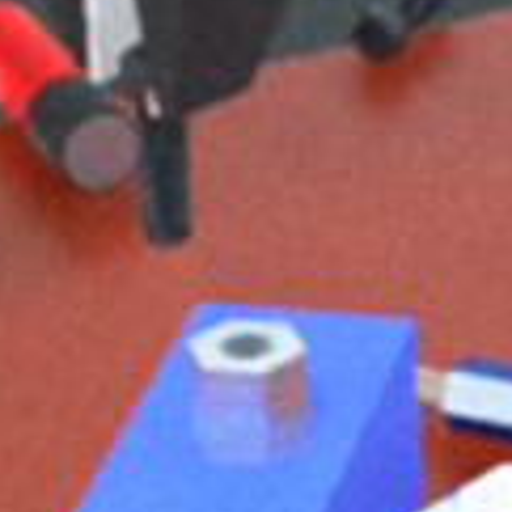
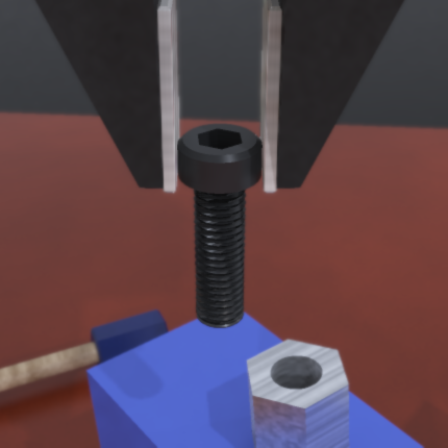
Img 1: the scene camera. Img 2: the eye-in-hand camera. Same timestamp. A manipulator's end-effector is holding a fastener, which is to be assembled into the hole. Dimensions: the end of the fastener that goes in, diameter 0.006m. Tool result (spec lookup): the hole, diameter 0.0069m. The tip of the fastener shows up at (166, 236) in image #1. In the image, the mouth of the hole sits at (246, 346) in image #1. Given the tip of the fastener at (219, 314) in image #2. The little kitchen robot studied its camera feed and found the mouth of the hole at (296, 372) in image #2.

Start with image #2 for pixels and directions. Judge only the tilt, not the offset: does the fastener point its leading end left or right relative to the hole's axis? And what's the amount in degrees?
4° left
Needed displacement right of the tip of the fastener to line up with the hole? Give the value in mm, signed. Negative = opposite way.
9
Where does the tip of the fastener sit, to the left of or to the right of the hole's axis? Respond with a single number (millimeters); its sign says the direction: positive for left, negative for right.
9
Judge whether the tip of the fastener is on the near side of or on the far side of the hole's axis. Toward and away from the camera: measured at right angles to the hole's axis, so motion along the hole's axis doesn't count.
Near side
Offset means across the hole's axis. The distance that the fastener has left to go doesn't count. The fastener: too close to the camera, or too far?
Too close
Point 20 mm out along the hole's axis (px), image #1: (236, 191)
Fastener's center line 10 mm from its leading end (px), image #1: (163, 160)
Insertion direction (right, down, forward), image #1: [0.00, 0.84, 0.55]
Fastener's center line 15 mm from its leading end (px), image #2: (219, 207)
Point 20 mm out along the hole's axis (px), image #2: (290, 241)
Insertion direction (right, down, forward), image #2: [0.08, 0.88, 0.47]
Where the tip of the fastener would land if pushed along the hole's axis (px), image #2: (227, 393)
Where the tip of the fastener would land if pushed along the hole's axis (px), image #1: (173, 331)
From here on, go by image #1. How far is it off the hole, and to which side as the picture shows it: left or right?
8 mm to the left
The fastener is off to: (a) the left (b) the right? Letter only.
a
